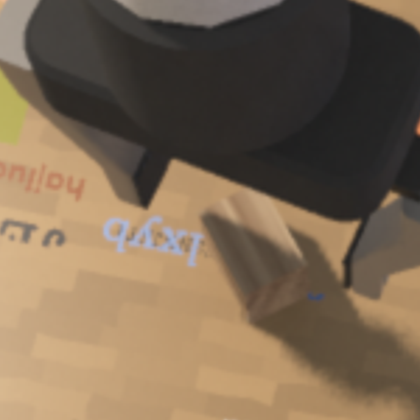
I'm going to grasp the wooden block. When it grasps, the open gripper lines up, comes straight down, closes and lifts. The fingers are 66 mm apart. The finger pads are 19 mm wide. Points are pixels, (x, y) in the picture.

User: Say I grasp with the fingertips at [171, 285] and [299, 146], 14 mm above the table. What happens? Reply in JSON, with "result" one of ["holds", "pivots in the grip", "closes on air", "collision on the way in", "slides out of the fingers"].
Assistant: {"result": "holds"}
